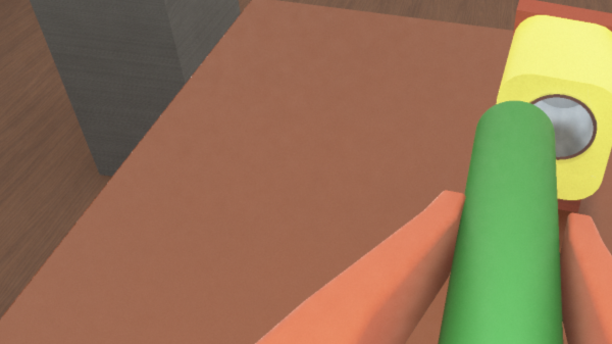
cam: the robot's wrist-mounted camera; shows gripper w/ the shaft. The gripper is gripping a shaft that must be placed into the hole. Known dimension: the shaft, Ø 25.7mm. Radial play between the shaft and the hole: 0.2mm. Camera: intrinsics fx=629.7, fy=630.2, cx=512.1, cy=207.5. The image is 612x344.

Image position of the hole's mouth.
(557, 128)

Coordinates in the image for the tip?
(515, 133)

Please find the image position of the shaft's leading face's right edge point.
(548, 138)

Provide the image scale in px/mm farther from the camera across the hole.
2.3

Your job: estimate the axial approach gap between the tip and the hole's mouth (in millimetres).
25.2 mm

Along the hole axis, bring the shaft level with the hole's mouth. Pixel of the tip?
(523, 93)

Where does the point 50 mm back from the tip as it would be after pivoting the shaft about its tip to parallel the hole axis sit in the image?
(493, 240)

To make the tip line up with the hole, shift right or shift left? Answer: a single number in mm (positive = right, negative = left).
14.0

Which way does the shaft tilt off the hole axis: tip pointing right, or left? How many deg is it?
left, 4°

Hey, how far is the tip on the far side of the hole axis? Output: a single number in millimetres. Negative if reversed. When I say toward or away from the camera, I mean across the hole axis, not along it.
-12.1

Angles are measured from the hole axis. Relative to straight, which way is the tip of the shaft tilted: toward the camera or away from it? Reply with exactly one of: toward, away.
away
